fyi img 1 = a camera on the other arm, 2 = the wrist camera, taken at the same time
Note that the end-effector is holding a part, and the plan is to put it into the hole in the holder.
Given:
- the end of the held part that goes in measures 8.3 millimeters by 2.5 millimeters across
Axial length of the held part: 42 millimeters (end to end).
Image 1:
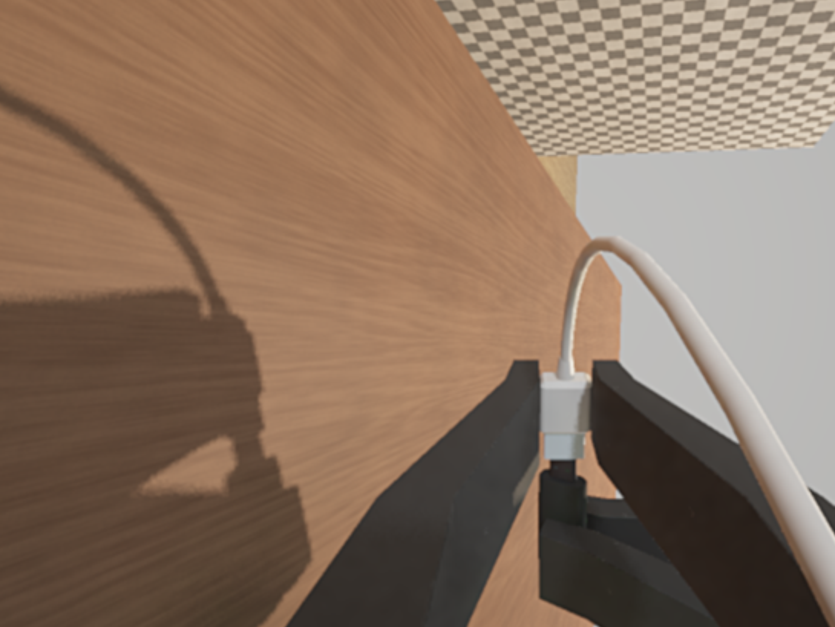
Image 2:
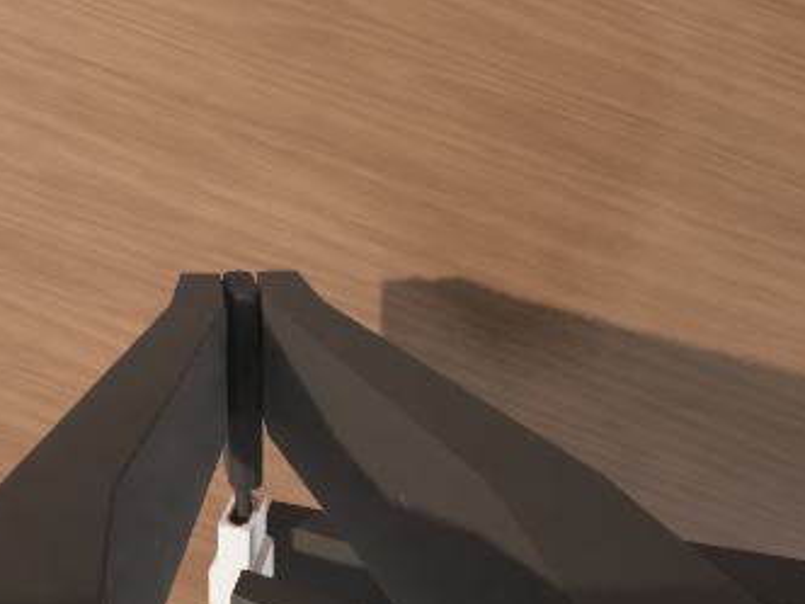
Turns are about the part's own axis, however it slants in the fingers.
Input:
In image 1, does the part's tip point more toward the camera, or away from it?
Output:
toward
